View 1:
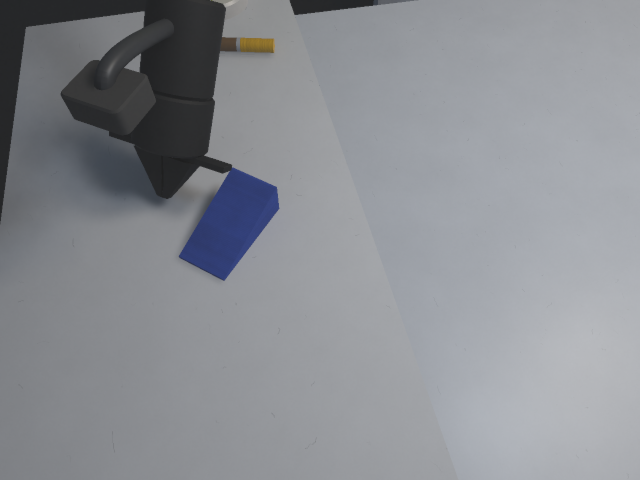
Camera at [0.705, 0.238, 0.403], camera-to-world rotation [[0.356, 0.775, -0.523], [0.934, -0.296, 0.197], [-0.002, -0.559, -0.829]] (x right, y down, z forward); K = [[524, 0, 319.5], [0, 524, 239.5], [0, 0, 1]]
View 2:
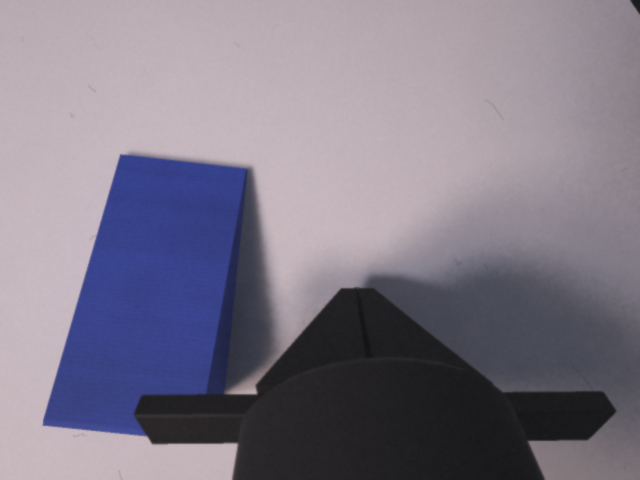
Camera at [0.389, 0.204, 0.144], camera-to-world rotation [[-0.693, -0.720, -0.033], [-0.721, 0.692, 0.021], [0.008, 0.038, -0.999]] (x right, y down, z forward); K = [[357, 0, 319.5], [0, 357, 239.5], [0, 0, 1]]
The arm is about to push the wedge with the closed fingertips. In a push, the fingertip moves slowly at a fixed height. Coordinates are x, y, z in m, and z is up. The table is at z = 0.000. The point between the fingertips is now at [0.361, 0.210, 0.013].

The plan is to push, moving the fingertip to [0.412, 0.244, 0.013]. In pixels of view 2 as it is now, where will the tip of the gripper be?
[194, 258]

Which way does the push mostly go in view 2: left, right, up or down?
left

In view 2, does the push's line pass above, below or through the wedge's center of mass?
Above it

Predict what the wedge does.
It slides, and turns counterclockwise by about 25° (seen from above).

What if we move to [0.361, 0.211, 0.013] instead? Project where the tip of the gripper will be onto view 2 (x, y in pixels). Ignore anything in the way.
[354, 294]

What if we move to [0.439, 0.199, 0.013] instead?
[229, 116]

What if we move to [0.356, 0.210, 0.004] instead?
[363, 298]

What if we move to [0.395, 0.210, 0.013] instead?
[292, 226]

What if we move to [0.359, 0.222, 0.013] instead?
[336, 317]
